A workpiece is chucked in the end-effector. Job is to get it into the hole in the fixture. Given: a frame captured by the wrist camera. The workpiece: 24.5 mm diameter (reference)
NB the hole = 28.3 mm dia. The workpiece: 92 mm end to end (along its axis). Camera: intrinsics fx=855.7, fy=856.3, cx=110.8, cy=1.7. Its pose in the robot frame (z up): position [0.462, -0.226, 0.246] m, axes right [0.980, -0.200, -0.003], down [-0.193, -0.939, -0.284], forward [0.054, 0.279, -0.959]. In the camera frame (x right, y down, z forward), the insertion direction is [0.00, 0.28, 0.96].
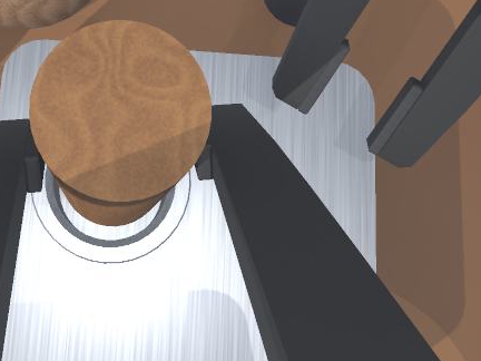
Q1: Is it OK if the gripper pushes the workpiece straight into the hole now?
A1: Yes. It's lined up and straight, so push it straight in.
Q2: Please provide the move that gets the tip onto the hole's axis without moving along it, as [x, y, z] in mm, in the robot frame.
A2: [-0.7, -0.9, 0.0]
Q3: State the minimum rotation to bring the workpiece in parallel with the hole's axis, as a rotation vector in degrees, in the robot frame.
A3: [0, -1, 0]
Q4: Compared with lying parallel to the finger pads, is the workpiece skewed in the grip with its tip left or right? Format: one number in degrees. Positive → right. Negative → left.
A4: -1
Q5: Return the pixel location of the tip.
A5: [112, 173]
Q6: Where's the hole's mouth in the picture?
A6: [110, 179]
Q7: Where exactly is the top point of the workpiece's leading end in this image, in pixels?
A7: [112, 121]
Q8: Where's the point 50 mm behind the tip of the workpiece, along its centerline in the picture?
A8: [115, 146]
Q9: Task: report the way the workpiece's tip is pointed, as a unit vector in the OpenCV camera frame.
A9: [-0.01, 0.29, 0.96]
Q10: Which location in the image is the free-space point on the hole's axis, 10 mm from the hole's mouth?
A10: [110, 175]
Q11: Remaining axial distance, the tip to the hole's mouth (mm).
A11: Can't tell exactly when looking along the axis: roughly 0 to 11 mm. A look from the side would settle it.
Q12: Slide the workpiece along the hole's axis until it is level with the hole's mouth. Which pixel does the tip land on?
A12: [112, 175]
